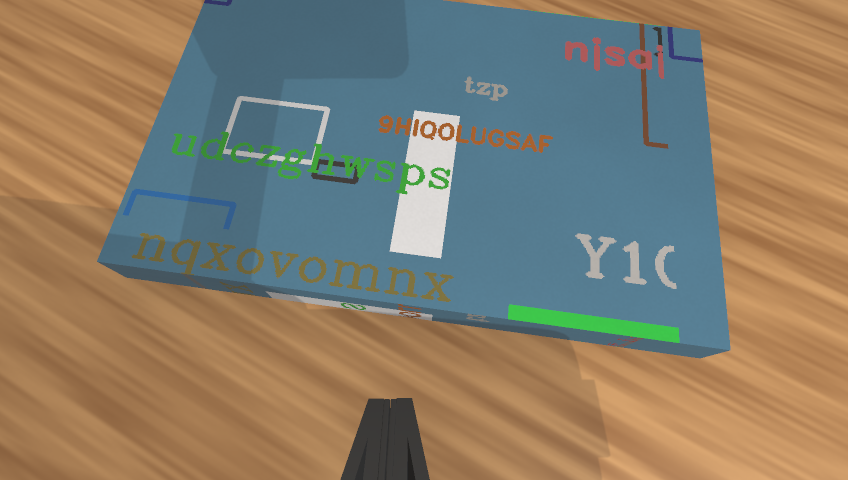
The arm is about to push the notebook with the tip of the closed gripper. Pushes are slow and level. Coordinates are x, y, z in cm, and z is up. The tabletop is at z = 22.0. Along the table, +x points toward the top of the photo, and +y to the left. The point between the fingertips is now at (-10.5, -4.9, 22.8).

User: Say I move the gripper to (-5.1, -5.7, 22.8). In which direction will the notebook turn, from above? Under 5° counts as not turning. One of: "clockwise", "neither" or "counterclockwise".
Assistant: neither

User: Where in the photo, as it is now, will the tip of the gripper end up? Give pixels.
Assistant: (424, 209)

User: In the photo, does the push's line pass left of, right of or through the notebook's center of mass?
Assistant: Through it

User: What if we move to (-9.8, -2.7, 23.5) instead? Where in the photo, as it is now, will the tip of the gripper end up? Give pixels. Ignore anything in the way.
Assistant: (288, 392)

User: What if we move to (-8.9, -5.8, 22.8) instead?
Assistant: (431, 357)

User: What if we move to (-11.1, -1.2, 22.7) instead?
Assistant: (221, 458)

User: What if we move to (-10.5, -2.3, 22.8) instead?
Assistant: (275, 427)
